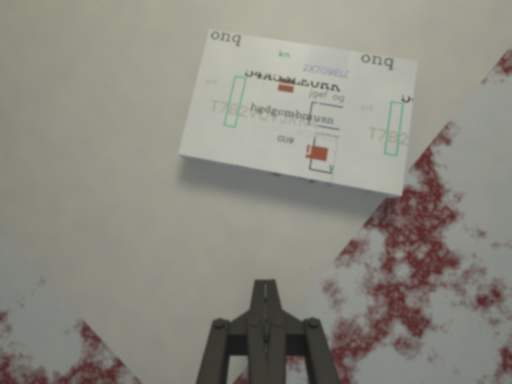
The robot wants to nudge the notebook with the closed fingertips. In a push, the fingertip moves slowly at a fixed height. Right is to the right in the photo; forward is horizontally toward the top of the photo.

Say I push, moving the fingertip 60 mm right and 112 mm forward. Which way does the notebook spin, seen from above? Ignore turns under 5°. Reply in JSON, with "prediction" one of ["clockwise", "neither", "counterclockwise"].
{"prediction": "counterclockwise"}

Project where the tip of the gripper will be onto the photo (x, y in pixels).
(359, 104)

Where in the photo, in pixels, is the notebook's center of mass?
(297, 111)

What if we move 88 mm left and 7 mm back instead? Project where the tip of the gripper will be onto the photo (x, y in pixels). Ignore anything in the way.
(114, 298)

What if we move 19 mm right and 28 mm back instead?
(300, 340)
